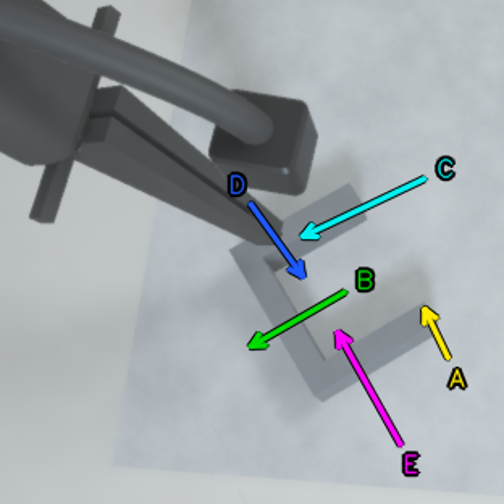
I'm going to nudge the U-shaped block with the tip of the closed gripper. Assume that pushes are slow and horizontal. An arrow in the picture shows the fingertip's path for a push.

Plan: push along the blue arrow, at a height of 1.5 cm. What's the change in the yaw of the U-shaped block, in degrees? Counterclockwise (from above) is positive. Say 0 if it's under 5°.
0
